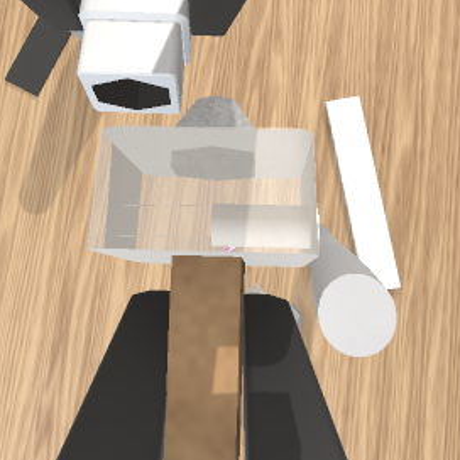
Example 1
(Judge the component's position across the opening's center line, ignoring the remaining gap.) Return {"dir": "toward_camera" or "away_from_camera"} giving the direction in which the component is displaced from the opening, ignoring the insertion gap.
{"dir": "toward_camera"}
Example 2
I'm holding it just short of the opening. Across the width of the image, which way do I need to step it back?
To the left.
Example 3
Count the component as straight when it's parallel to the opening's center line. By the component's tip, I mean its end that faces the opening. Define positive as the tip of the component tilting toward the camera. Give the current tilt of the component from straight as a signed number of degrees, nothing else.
3.7
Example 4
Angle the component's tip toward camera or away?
away
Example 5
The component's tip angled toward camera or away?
toward
